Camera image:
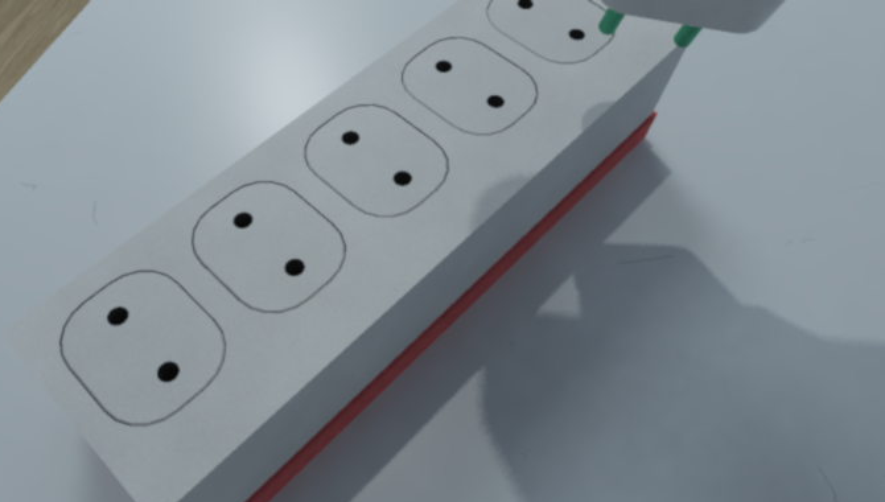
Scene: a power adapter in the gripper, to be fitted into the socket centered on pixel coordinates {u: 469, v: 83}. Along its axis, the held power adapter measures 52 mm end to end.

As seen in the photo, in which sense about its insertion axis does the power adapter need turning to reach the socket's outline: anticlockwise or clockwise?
clockwise
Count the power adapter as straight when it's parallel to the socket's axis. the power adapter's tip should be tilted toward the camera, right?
yes
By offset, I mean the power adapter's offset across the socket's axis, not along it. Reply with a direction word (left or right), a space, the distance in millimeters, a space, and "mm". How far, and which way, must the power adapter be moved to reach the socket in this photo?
left 39.7 mm
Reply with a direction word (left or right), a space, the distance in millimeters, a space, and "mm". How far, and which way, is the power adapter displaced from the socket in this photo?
right 39.7 mm
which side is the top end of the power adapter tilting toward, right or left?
right
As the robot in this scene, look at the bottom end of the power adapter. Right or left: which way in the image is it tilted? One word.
left
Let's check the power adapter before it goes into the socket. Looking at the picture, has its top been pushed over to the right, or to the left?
Right
